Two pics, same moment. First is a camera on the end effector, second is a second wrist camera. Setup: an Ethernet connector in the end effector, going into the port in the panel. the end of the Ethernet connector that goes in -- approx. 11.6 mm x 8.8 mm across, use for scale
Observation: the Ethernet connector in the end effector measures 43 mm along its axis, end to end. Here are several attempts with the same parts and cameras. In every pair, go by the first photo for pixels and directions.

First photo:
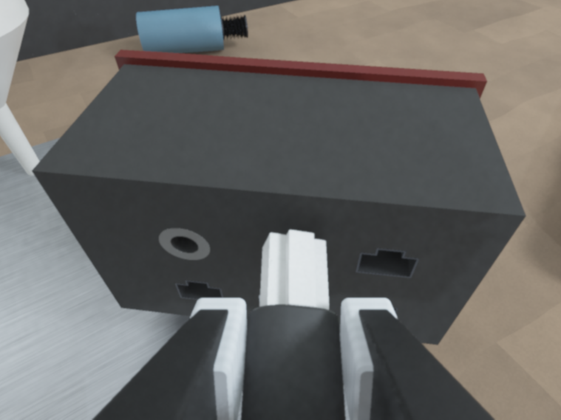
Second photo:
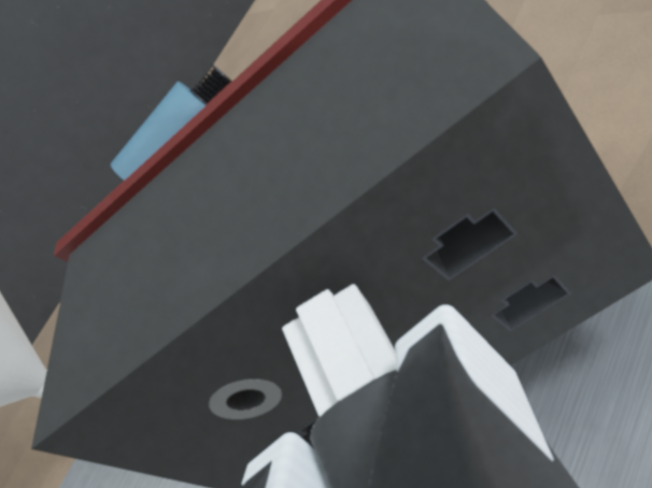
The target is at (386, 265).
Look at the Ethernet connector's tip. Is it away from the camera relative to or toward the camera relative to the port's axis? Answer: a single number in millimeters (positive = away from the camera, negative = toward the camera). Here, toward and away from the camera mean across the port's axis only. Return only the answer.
-11.8
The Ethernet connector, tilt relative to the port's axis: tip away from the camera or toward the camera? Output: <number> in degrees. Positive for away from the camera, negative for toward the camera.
-10

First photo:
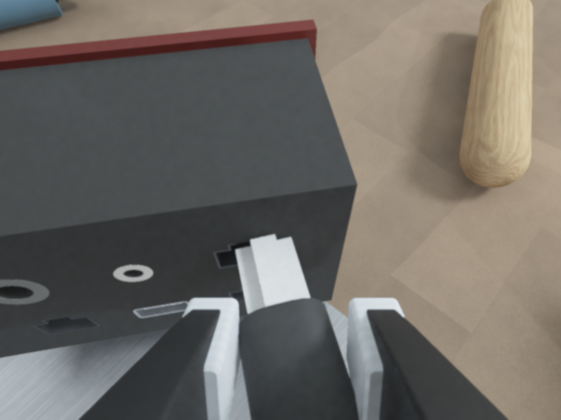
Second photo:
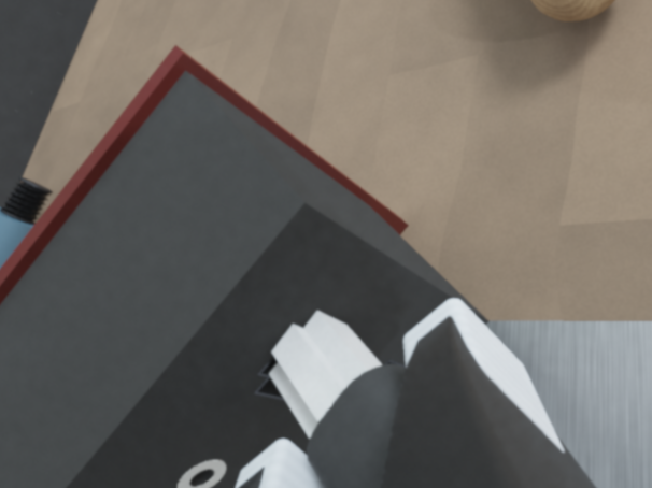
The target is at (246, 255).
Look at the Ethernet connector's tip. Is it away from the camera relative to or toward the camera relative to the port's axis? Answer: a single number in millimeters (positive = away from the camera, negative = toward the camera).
-2.5
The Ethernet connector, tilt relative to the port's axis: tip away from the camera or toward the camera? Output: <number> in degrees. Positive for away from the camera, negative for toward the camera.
7

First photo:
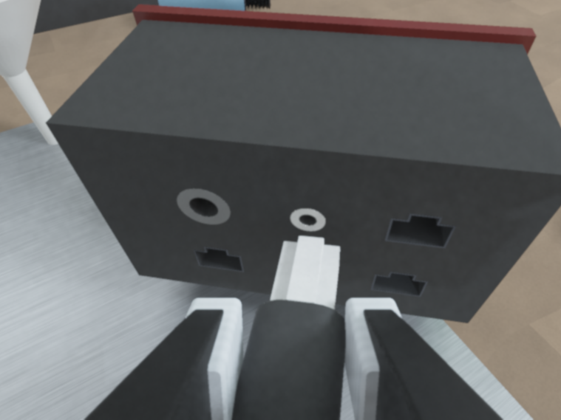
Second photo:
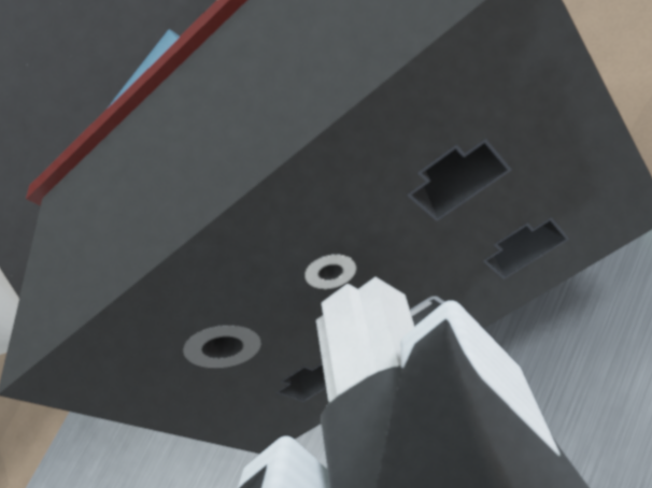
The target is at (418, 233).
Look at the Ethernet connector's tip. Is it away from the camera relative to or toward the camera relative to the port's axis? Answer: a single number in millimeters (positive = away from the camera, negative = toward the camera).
0.6
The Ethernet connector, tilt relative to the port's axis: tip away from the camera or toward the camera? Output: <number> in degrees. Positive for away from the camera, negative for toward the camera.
3

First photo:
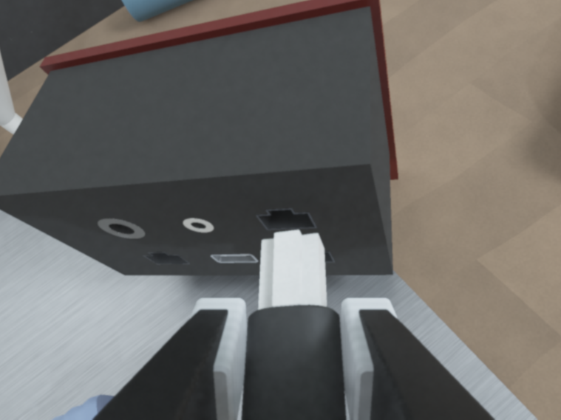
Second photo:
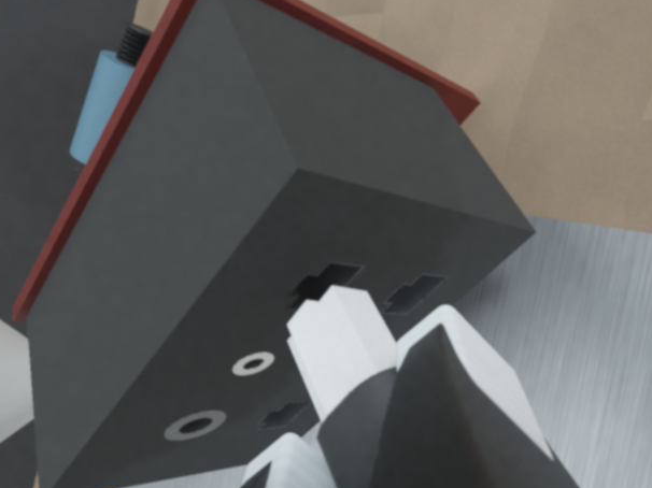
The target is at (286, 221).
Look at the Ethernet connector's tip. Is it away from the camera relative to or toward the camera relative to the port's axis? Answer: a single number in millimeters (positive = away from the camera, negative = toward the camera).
-8.4
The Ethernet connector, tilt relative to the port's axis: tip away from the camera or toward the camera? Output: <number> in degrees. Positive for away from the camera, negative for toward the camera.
4
